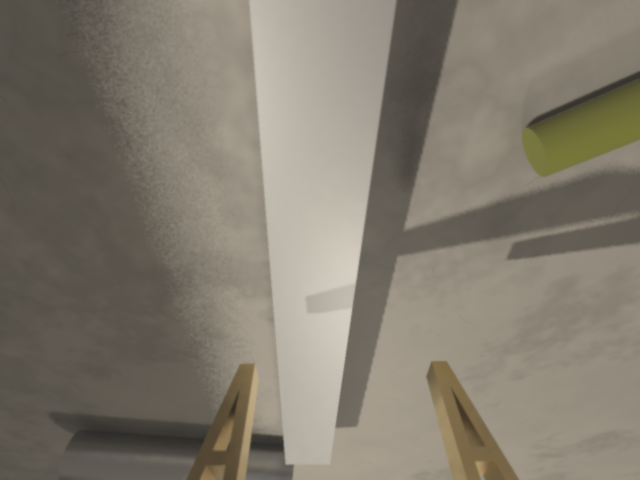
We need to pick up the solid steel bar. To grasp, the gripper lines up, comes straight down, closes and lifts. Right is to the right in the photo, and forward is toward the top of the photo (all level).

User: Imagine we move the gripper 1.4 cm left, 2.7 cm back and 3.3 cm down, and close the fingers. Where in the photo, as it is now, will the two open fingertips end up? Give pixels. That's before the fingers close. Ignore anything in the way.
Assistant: (243, 335) and (367, 334)

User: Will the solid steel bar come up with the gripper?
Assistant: Yes

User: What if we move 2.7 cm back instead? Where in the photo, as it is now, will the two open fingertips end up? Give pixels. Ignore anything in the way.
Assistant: (265, 410) and (414, 408)

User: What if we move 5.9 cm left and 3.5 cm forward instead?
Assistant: (15, 301) and (229, 297)

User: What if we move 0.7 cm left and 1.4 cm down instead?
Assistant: (243, 335) and (400, 333)

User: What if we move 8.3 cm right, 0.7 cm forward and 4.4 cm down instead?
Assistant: (470, 262) and (605, 260)

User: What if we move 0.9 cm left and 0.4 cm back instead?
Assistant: (229, 377) and (397, 375)

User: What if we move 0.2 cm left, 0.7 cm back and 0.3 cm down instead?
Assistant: (254, 376) and (416, 373)

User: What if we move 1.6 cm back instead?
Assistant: (262, 395) and (419, 393)
